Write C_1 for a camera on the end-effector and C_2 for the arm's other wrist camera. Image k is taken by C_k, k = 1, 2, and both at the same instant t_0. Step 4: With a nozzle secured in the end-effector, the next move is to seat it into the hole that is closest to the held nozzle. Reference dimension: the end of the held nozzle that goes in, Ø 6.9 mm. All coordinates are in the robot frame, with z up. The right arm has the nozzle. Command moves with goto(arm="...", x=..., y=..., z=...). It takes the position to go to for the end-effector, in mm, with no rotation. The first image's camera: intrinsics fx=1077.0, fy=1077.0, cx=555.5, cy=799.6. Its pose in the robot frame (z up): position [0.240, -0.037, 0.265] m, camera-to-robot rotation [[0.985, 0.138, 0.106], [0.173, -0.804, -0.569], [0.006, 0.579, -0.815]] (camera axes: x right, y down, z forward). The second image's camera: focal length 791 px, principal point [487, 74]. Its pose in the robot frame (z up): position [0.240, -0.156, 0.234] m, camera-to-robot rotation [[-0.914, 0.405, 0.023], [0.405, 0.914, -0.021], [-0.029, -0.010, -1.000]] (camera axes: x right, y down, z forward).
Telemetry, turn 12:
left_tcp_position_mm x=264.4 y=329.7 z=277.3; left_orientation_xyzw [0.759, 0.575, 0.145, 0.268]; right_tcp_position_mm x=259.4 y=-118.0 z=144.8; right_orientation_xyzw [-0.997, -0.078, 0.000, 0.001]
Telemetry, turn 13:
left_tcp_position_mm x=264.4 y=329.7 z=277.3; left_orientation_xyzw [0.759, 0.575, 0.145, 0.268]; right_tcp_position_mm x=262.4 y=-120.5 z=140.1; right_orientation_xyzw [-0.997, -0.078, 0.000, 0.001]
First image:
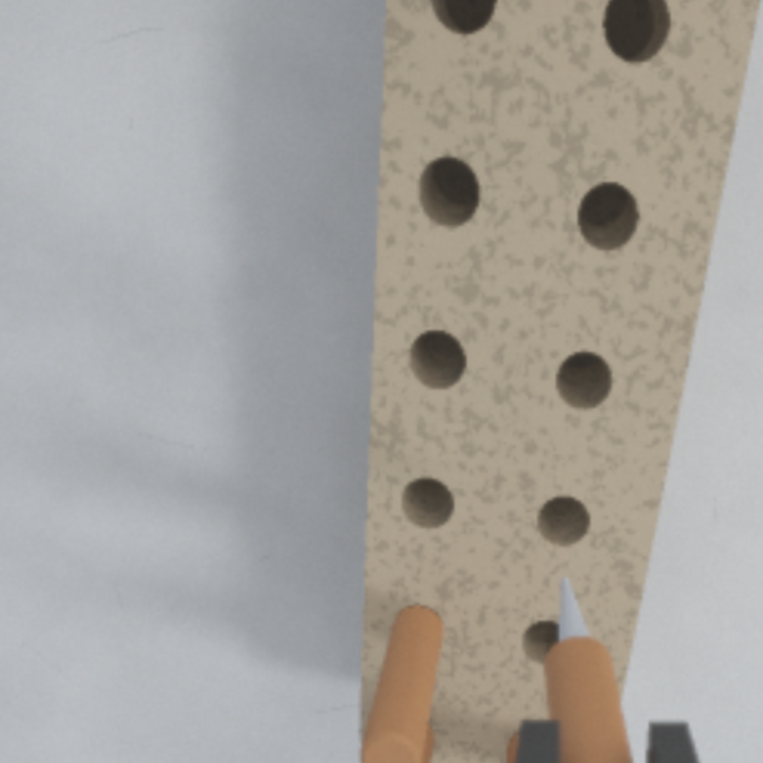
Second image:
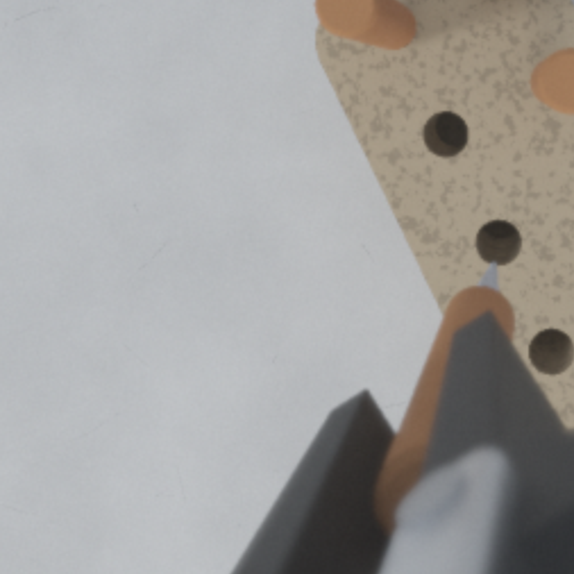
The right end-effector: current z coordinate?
140.1 mm
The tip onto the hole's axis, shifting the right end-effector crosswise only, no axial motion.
goto(arm="right", x=262.3, y=-119.3, z=140.1)
